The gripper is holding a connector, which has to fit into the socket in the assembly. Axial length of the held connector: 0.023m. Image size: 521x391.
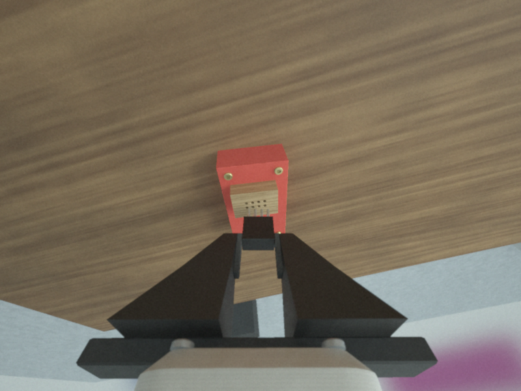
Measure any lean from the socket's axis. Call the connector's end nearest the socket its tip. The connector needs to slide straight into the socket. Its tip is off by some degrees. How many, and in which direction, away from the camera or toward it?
7.0 degrees, away from the camera.

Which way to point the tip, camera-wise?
Toward the camera.

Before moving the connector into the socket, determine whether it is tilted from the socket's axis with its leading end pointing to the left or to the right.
Right

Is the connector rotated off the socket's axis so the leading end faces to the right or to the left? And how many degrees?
5.4° right

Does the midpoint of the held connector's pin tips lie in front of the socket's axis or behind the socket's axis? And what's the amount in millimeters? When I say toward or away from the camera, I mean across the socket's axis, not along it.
1 mm behind

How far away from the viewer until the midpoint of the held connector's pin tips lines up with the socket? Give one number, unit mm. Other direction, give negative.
-1
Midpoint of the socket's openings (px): (255, 204)
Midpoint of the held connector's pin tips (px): (258, 212)
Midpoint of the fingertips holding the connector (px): (258, 235)
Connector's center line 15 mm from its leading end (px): (258, 232)
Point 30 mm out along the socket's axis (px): (261, 250)
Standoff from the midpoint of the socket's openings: 5 mm
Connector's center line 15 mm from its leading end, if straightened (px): (261, 234)
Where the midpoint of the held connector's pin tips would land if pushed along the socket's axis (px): (257, 205)
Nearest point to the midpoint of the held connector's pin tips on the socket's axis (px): (256, 211)
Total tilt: 8.9°
